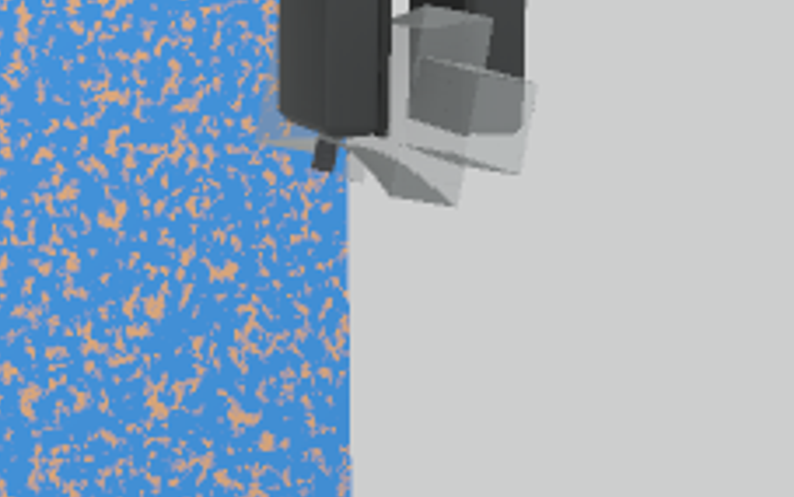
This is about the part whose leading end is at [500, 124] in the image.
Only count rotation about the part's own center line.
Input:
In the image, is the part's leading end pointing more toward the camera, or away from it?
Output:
toward
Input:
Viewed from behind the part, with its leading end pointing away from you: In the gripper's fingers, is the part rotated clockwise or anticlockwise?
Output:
anticlockwise
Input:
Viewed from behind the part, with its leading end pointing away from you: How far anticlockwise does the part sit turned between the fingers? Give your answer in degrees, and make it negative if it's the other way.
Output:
+10
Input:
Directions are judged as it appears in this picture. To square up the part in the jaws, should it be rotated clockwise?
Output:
no
